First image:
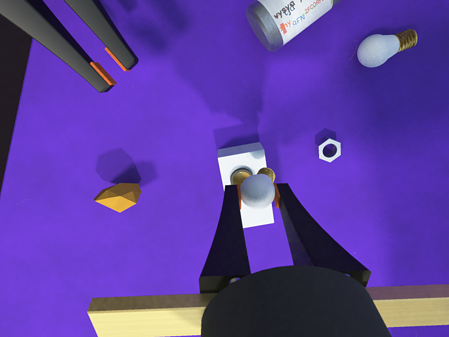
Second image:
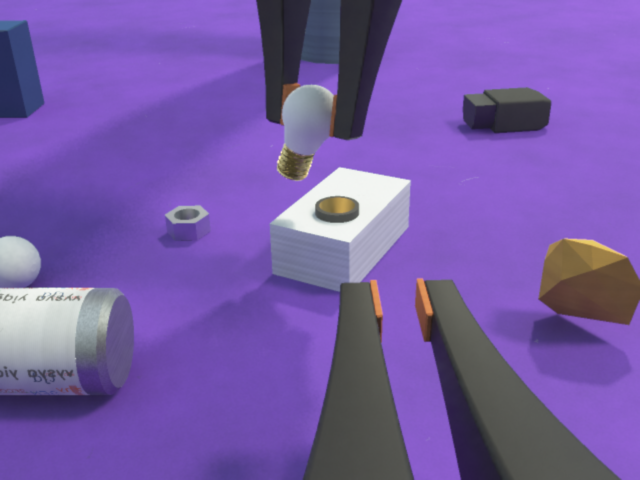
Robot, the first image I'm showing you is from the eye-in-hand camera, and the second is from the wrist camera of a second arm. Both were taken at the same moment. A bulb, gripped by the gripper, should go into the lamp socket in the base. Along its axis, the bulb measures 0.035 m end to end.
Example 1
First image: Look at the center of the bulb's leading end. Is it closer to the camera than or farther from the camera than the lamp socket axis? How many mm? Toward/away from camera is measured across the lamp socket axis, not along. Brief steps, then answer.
The first image: leading end at (266, 175), lamp socket at (242, 180)
The second image: leading end at (291, 171), lamp socket at (337, 205)
Let g be the gap along the axis, d the offset away from the first image's camera, and s the offset to the right in the first image
s ≈ 16.4 mm
In the first image it looks 0.2 mm out along the axis: 0.38 g + 0.92 d - 0.1 s = 0.2
In the second image it looks 12.4 mm out along the axis: 0.9 g + 0.42 d + 0.13 s = 12.4
Solving: g = 13.0 mm, d = -3.4 mm
So: closer, 3.4 mm
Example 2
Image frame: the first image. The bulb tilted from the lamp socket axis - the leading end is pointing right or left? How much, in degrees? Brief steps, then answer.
Leading end at (266, 175)
30 mm back along its center line: (255, 195)
If it were straight, that would be at (275, 194)
The difference has a component of 19.5 px left
At about 1.82 px/mm, that's 19.5 / 1.82 = 10.7 mm
Its rear end leans asin(10.7 / 30) = 21° that way, so its leading end points right
So: right, 21°
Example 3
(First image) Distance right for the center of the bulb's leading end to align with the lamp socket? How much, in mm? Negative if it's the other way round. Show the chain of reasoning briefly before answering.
Leading end at (266, 175), lamp socket at (242, 180)
Gap along the axis ≈ 13.1 mm
Pushed straight in, it lands at (263, 168)
Its miss has a component of 23.7 px right
Scale that way ≈ 1.44 px/mm
Offset = 23.7 / 1.44 = 16.5 mm
So: -16.5
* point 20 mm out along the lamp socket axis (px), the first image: (245, 192)
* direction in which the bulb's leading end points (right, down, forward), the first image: [0.34, -0.35, 0.87]
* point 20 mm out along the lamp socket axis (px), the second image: (336, 155)
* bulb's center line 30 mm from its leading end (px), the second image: (315, 101)
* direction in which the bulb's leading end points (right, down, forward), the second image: [-0.30, 0.73, 0.62]
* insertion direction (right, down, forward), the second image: [0.02, 0.88, 0.48]
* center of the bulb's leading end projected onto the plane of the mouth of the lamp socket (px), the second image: (292, 203)
